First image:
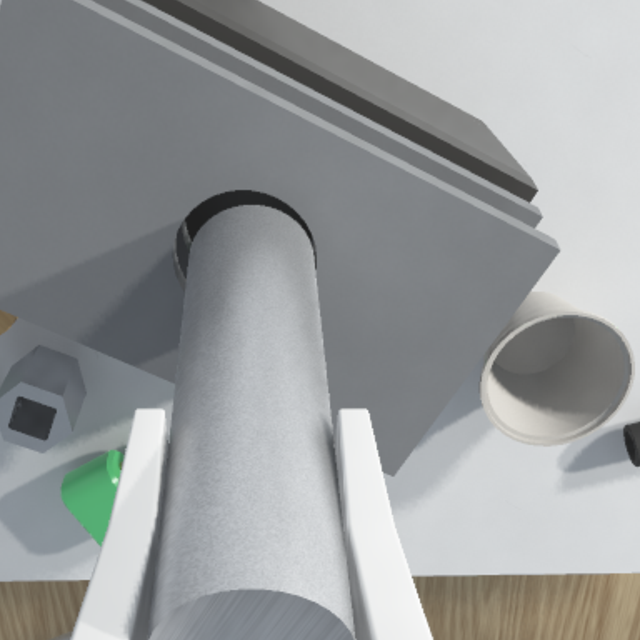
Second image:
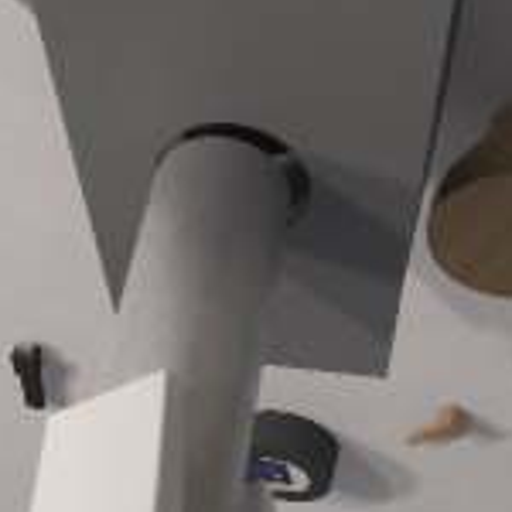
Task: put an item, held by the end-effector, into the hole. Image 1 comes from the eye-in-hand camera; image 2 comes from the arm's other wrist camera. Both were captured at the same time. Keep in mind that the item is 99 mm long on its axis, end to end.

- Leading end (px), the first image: (251, 263)
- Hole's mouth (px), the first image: (244, 260)
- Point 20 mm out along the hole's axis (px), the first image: (238, 304)
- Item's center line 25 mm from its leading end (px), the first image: (251, 329)
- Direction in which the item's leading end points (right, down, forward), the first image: [0.00, -0.65, 0.76]
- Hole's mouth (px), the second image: (232, 185)
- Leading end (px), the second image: (221, 193)
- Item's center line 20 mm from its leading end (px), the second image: (204, 271)
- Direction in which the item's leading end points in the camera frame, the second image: [0.18, -0.84, 0.51]
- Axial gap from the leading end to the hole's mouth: 3.3 mm
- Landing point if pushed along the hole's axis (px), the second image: (224, 180)
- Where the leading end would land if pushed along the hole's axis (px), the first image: (252, 257)
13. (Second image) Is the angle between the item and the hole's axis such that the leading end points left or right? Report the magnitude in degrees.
1° left
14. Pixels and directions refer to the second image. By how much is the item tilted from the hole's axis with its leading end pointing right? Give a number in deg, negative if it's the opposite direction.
-1
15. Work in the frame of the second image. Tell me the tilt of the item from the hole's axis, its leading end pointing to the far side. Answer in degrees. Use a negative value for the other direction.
5
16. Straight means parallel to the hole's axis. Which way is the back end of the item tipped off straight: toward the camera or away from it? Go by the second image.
The back end is tipped toward the camera.
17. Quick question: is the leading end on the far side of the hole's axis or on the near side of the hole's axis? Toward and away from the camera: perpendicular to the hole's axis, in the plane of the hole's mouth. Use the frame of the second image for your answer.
Near side
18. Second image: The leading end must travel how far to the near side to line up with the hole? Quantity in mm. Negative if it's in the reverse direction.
-0.8
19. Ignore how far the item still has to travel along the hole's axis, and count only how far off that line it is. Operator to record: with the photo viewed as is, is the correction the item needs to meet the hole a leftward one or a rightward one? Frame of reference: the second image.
Rightward
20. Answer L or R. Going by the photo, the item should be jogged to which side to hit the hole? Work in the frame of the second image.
R
